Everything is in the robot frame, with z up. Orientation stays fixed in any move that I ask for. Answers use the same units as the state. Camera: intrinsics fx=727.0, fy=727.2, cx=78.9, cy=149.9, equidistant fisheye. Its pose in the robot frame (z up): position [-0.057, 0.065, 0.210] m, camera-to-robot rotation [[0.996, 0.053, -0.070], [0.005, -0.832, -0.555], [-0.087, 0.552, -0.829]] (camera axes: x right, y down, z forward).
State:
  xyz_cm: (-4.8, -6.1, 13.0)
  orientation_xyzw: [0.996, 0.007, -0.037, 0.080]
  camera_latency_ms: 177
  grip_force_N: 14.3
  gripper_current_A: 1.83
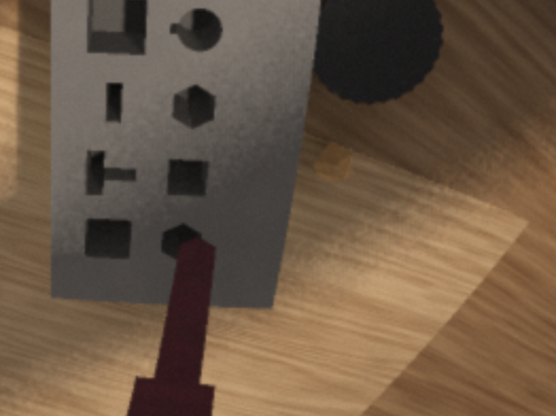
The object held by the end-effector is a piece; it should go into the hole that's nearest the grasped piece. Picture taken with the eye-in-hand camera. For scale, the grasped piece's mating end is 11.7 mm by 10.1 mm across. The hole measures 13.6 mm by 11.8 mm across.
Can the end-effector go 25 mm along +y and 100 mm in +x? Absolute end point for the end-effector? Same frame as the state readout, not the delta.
(5.2, -3.6, 13.0)
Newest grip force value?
14.3 N
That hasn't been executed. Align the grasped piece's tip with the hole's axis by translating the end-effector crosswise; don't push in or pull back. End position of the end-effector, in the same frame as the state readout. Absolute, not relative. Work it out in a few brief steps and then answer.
Now at (-4.8, -6.1, 13.0)
Move by (-0.4, -0.4, 0.1)
x: -4.8 - 0.4 = -5.2
y: -6.1 - 0.4 = -6.5
z: 13.0 + 0.1 = 13.1
=> (-5.2, -6.5, 13.1)
